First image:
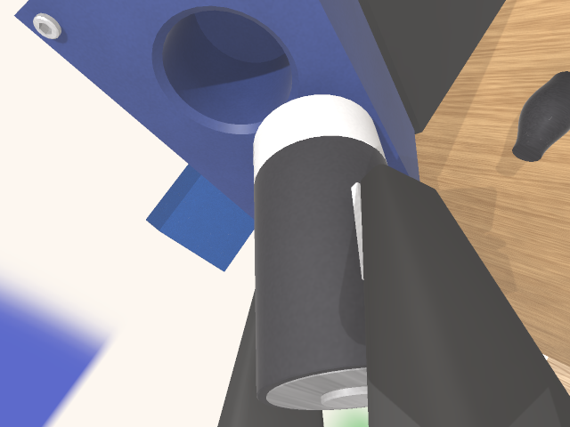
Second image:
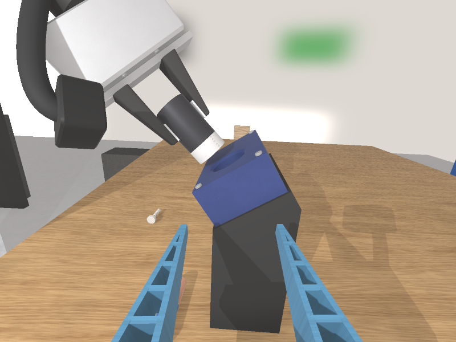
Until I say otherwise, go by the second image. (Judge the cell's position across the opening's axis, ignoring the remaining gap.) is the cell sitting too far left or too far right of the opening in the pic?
too far left

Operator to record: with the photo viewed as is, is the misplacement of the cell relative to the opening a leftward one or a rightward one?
Leftward

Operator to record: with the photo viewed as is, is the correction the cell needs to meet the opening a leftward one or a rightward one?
Rightward

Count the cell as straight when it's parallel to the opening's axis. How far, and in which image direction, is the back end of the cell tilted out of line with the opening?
11° to the left

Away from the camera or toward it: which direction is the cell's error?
Away from the camera.

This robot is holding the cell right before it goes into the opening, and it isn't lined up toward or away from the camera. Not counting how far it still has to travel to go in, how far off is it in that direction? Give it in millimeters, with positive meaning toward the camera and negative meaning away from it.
-26 mm

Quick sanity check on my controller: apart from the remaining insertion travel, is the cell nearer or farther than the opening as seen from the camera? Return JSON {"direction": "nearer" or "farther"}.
{"direction": "farther"}

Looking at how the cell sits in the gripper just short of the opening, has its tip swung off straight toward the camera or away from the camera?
Its tip has swung 4° toward the camera.

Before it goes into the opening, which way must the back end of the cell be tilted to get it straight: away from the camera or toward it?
The back end must be tilted 4° toward the camera.
